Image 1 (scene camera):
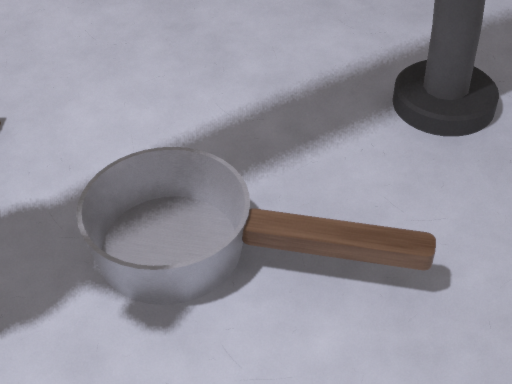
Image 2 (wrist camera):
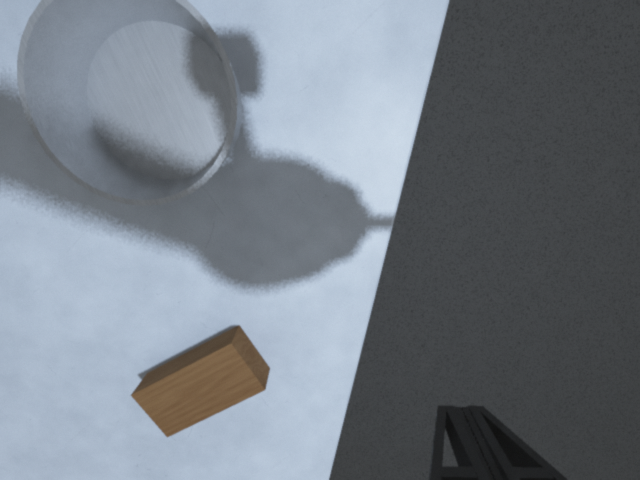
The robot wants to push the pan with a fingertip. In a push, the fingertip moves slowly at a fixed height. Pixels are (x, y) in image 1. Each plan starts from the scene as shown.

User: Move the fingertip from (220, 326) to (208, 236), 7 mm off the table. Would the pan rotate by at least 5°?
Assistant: Yes.

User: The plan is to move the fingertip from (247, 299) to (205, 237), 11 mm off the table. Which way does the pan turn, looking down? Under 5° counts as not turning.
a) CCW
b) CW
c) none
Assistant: a

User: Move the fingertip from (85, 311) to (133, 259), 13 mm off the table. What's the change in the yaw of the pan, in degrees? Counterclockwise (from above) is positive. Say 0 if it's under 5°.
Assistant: -12

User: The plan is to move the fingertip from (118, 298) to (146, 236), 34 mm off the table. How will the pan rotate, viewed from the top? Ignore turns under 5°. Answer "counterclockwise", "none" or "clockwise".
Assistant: clockwise

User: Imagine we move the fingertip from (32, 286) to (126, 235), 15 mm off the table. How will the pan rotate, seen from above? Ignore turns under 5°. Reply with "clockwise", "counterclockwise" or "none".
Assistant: clockwise
